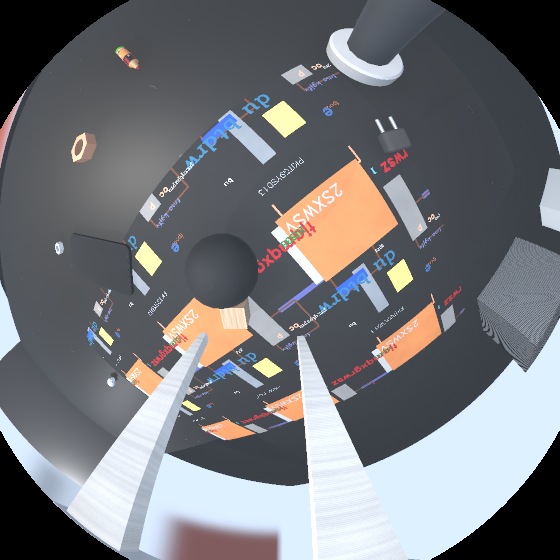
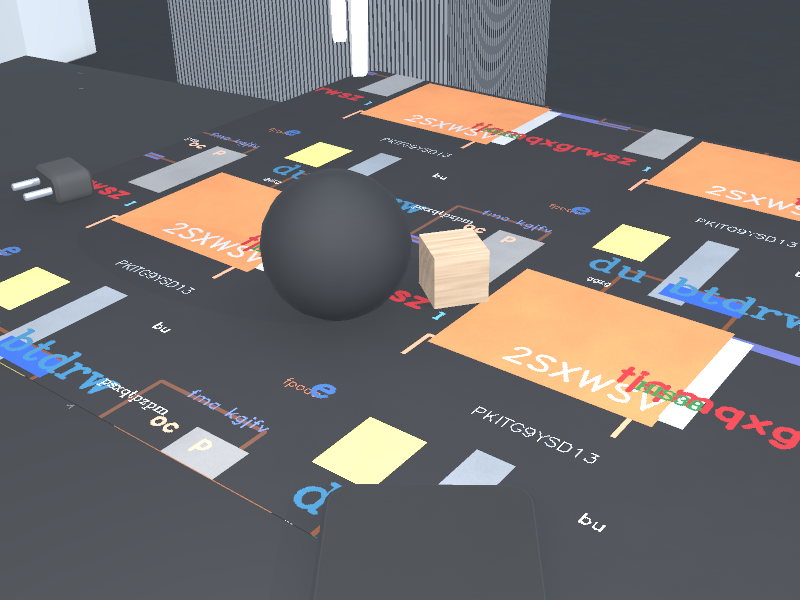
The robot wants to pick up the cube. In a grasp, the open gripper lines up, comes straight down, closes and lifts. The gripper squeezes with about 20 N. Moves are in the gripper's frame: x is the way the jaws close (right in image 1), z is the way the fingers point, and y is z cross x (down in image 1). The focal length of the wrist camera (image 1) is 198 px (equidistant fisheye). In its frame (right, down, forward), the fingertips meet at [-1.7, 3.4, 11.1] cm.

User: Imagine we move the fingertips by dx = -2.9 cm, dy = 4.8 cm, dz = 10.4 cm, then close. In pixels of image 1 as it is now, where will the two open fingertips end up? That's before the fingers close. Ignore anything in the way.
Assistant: [219, 312] and [263, 313]

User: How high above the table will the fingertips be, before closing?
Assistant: 0.5 cm

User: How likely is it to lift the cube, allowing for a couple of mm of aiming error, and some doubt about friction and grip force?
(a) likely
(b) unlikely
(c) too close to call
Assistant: a
